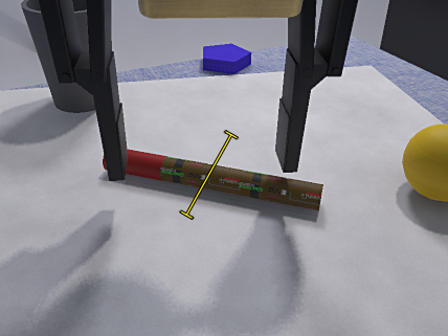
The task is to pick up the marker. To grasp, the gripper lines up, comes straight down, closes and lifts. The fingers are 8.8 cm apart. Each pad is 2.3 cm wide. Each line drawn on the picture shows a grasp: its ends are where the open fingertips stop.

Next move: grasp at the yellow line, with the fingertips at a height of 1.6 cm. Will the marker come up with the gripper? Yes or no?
No
